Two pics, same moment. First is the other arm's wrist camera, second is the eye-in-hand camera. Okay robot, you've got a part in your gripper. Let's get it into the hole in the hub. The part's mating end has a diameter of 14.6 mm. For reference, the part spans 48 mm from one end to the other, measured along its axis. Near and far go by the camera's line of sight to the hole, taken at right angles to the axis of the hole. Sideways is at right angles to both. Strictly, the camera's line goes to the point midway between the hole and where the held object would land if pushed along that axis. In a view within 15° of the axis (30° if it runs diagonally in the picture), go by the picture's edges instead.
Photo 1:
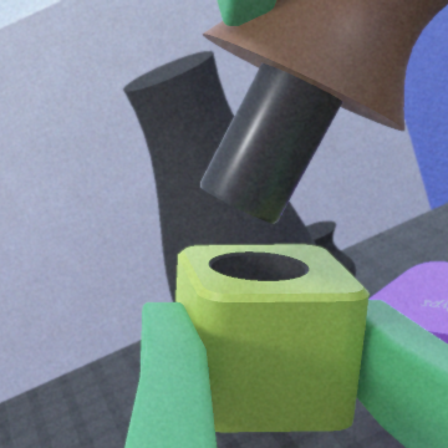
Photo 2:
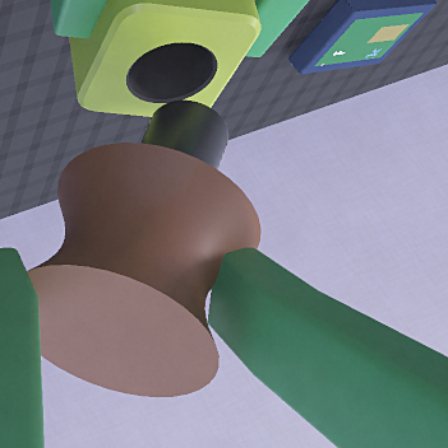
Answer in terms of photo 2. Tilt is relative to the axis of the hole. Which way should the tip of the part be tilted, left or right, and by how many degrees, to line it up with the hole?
Left, 23 degrees

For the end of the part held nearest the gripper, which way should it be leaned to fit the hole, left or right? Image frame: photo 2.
right

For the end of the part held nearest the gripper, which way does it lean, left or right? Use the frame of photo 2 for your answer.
left

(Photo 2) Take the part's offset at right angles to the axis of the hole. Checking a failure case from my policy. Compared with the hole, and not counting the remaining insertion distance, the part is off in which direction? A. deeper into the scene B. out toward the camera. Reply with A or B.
A

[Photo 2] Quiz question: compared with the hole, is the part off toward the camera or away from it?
Away from it

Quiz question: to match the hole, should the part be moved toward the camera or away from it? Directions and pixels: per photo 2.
Toward it

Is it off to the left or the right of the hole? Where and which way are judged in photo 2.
right

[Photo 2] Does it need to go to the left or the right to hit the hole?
left

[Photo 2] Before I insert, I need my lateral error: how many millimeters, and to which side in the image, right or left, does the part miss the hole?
1.4 mm, right

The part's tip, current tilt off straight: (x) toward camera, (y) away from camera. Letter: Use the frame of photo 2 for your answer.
y

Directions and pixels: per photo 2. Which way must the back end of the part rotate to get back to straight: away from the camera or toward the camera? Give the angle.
Away from the camera, 10°
